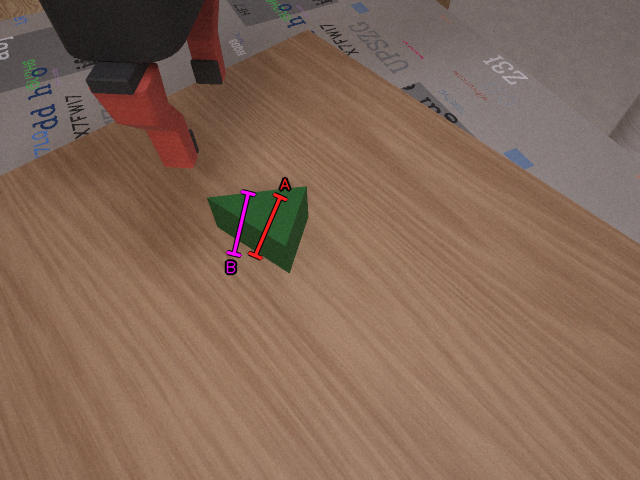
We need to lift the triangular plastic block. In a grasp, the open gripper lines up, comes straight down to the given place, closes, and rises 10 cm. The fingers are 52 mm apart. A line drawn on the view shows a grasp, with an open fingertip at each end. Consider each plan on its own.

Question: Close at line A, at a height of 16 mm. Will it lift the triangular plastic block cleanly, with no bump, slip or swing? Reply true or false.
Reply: true

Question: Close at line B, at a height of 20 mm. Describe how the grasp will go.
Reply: It's held firmly, and lifts cleanly.

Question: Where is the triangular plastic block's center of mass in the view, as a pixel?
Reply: (268, 224)
